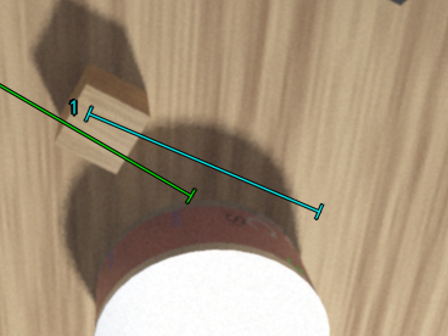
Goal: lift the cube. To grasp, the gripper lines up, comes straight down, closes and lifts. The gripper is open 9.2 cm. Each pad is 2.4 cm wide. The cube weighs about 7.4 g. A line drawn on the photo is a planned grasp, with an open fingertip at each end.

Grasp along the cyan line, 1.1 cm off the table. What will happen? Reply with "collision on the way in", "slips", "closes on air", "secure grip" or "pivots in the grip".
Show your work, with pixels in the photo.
Open fingertips: [88, 113] and [319, 211]
Way in: a finger hits the cube at [74, 153].
Answer: collision on the way in
